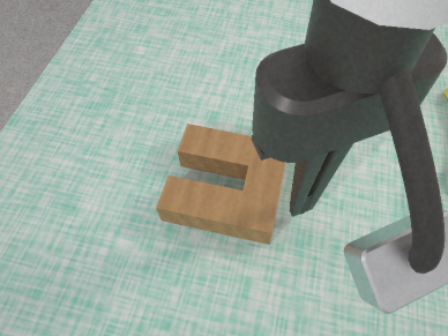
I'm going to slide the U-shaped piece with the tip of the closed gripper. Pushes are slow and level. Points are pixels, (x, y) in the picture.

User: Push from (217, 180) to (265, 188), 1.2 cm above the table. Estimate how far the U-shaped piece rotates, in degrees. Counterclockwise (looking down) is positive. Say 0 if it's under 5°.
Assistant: 0
